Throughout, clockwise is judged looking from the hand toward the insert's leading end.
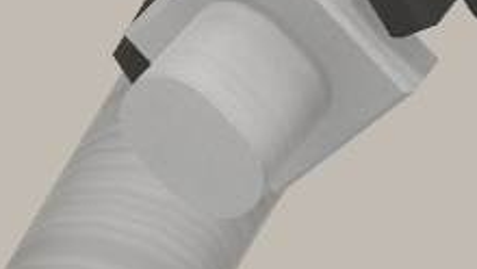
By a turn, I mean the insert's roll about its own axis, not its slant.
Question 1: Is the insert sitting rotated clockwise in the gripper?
yes

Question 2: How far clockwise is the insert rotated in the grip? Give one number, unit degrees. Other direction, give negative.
16
